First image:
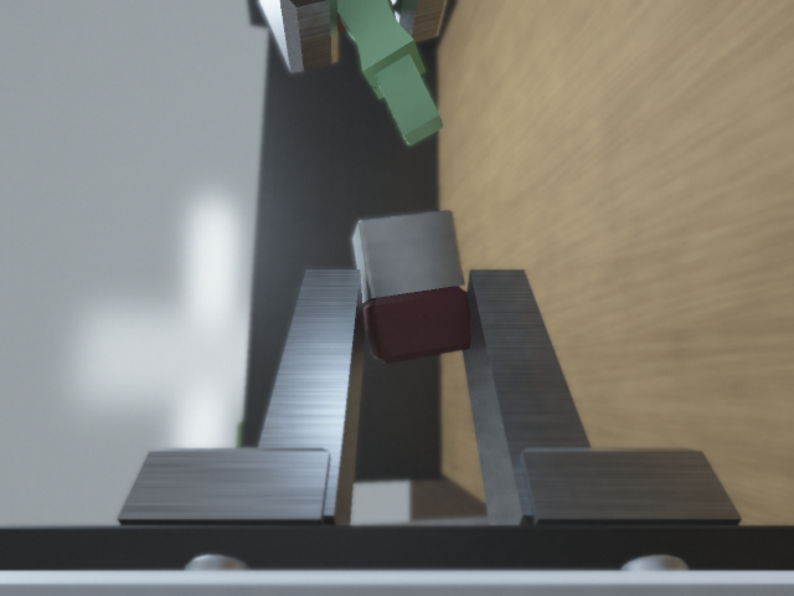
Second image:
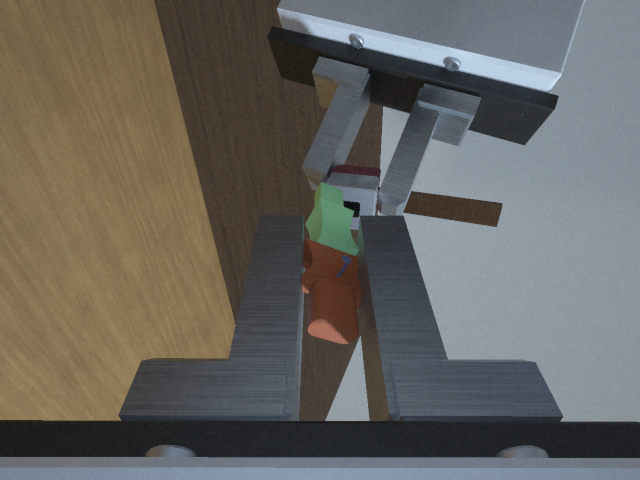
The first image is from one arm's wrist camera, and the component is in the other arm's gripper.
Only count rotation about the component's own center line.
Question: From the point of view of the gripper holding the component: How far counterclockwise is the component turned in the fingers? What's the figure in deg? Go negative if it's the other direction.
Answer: -25
